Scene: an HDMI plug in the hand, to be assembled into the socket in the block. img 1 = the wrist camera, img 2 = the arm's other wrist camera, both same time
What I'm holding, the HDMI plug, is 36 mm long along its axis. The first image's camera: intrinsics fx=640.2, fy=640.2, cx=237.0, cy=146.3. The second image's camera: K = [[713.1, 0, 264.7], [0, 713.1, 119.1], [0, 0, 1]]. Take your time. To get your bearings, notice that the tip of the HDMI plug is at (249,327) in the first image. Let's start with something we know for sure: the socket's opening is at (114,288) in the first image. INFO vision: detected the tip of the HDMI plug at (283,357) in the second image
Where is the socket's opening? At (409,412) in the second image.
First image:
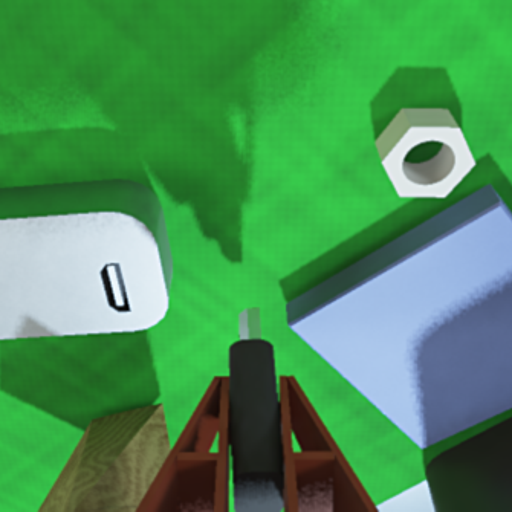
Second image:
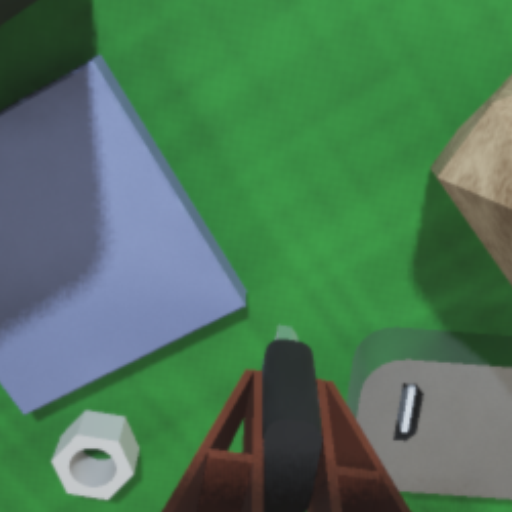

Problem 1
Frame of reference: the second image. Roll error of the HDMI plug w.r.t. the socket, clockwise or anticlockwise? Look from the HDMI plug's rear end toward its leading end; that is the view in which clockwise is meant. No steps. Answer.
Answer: Clockwise
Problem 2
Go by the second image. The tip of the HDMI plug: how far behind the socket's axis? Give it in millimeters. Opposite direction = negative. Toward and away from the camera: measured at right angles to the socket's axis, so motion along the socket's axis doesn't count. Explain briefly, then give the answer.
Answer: The second image: leading end at (283,357), socket at (409,412)
The first image: leading end at (249,327), socket at (114,288)
Let g be the gap along the axis, d the offset away from the second image's camera, and s the offset to the right in the second image
s ≈ -23.6 mm
In the second image it looks -16.0 mm out along the axis: 0.64 g + 0.77 d + 0.09 s = -16.0
In the first image it looks 2.1 mm out along the axis: 0.69 g - 0.57 d + 0.45 s = 2.1
Solving: g = 2.1 mm, d = -19.8 mm
Answer: -19.8
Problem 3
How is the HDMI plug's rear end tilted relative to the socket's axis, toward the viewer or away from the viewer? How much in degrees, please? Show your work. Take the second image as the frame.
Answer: If it were straight, the HDMI plug would be seen about 34° from end-on
It's seen about 27° from end-on
Its rear end leans 34 - 27 = 7° toward the viewer, so its leading end points away from the viewer
Answer: Toward, 7 degrees
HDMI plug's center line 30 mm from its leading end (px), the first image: (256,461)
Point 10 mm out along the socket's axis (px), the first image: (106,322)
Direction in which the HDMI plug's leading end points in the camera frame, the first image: [-0.03, -0.60, 0.80]
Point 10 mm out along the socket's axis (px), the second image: (419,446)
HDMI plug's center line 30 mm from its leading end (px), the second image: (286,446)
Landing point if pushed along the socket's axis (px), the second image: (282,352)
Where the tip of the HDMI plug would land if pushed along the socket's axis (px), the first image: (249,321)
